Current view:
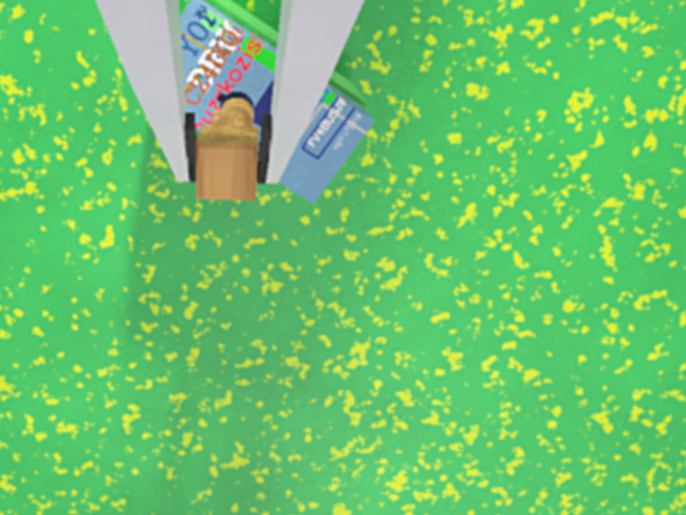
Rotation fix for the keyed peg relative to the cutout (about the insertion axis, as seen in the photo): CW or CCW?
CW

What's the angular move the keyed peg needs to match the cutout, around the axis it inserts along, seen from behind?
32 degrees clockwise

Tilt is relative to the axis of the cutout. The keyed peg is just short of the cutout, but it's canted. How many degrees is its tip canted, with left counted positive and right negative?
-2°

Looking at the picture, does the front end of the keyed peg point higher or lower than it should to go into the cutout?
higher

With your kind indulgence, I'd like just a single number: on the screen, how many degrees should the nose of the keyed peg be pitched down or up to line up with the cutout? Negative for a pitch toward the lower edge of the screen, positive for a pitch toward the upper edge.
-3°
